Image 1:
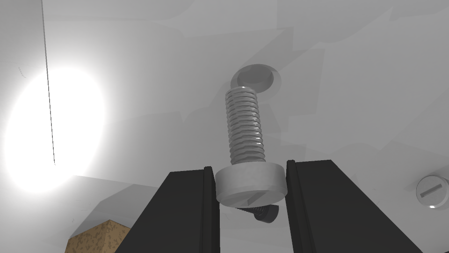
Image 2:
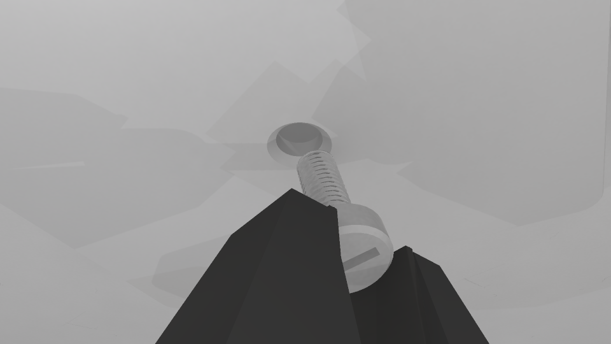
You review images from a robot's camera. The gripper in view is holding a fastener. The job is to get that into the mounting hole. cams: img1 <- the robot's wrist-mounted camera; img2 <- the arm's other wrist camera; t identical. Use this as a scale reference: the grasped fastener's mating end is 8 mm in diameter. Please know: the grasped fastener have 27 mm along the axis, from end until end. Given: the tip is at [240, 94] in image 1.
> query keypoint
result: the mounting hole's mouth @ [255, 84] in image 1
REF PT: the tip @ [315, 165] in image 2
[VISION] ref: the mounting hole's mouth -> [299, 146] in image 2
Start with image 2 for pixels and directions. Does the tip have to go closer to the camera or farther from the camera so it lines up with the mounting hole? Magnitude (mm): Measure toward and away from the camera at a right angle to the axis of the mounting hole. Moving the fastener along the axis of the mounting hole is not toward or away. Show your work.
Image 2: tip at [315, 165], mounting hole at [299, 146]
Image 1: tip at [240, 94], mounting hole at [255, 84]
Let g be the gap along the axis, d the offset away from image 2's camera, and s the offset to the right in image 2
s ≈ 3.2 mm
In image 2 it looks 3.8 mm out along the axis: 0.71 g + 0.7 d - 0.02 s = 3.8
In image 1 it looks 1.9 mm out along the axis: 0.66 g - 0.58 d + 0.47 s = 1.9
Solving: g = 2.9 mm, d = 2.6 mm
Answer: closer, 2.6 mm
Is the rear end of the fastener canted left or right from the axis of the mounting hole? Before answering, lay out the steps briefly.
Tip at [315, 165]
20 mm back along its center line: [337, 235]
If it were straight, that would be at [319, 252]
The difference has a component of 17.9 px right
At about 6.0 px/mm, that's 17.9 / 6.0 = 3.0 mm
Its rear end leans asin(3.0 / 20) = 9° that way, so its tip points left
Answer: right
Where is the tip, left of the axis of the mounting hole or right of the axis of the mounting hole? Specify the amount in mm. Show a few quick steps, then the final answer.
Tip at [315, 165], mounting hole at [299, 146]
Gap along the axis ≈ 2.9 mm
Pushed straight in, it lands at [315, 154]
Its miss has a component of 15.7 px right
Scale that way ≈ 4.98 px/mm
Offset = 15.7 / 4.98 = 3.2 mm
Answer: right, 3.2 mm
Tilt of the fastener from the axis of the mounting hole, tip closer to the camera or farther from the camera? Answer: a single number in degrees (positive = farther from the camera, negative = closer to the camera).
12
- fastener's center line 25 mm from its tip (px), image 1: [251, 192]
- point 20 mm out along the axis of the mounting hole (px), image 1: [263, 146]
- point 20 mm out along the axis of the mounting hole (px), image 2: [300, 230]
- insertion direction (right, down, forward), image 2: [-0.02, -0.75, 0.66]
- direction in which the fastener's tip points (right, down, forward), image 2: [-0.16, -0.58, 0.80]
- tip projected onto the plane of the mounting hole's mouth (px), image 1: [240, 86]
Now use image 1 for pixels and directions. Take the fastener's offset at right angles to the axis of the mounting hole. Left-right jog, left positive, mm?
-4.1 mm
